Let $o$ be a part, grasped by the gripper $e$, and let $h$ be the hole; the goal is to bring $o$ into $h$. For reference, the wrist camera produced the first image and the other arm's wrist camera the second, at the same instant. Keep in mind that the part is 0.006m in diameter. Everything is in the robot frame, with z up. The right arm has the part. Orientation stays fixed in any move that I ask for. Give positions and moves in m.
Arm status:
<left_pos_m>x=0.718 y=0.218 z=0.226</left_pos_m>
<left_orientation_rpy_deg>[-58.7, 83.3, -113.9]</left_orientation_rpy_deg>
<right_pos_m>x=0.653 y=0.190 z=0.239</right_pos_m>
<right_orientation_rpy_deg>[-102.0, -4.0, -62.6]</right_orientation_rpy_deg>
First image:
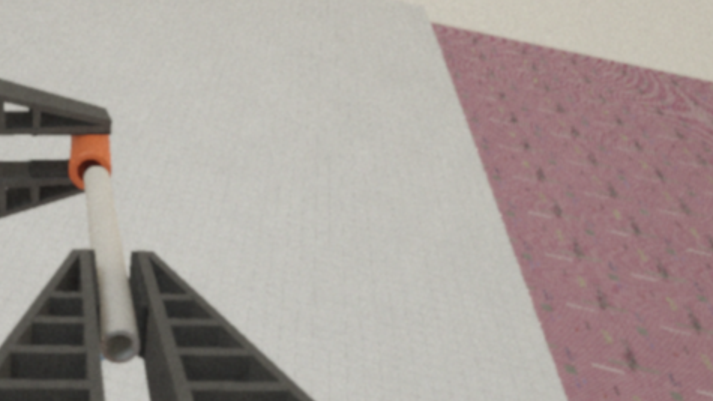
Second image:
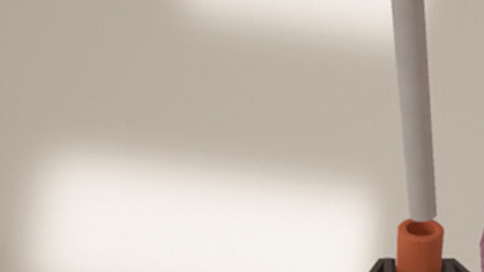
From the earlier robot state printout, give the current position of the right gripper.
x=0.653 y=0.190 z=0.239
